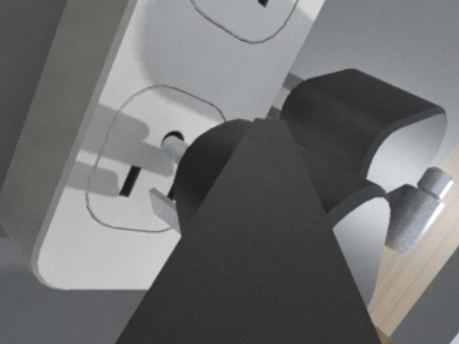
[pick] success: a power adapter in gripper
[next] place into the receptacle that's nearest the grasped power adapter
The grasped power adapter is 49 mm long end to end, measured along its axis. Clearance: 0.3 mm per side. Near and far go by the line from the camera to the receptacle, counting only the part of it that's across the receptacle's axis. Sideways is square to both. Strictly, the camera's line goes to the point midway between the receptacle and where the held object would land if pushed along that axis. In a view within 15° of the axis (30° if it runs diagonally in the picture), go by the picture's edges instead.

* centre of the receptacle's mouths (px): [162, 166]
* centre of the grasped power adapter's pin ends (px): [172, 169]
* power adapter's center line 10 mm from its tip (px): [200, 187]
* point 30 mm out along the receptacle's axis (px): [244, 236]
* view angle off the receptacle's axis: 42 degrees
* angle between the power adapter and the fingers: 46 degrees
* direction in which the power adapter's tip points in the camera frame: [-0.68, -0.48, 0.56]
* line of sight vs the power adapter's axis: 43 degrees
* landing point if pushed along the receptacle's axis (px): [165, 162]

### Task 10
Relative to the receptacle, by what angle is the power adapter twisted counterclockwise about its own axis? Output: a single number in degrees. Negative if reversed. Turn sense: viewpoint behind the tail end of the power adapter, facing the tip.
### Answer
36

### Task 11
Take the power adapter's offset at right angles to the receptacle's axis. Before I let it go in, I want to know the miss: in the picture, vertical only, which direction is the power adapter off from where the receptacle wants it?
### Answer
Up

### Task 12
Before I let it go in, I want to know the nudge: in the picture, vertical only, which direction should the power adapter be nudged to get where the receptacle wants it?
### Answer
Down
